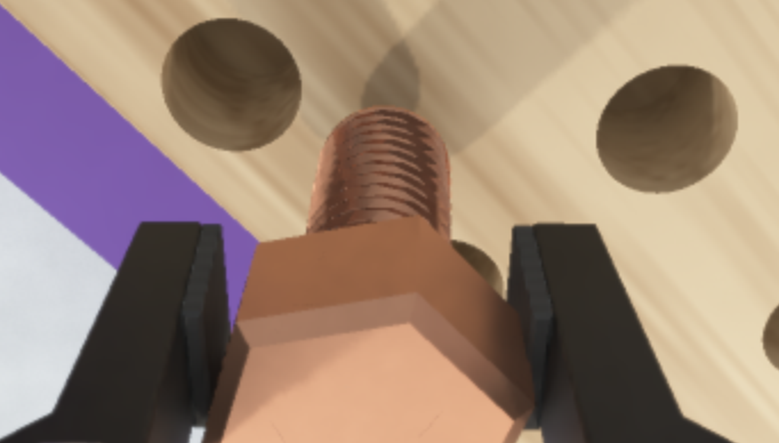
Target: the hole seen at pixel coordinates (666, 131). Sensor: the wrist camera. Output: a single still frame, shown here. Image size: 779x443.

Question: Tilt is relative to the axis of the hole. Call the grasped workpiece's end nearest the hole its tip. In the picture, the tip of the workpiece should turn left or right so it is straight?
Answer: left

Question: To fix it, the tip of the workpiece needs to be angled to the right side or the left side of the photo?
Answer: It needs to be angled to the left side.

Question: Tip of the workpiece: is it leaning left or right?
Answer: Right.

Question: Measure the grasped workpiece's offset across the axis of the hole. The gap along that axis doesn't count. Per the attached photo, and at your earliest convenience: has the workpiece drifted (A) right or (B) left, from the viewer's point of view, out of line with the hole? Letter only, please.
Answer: B
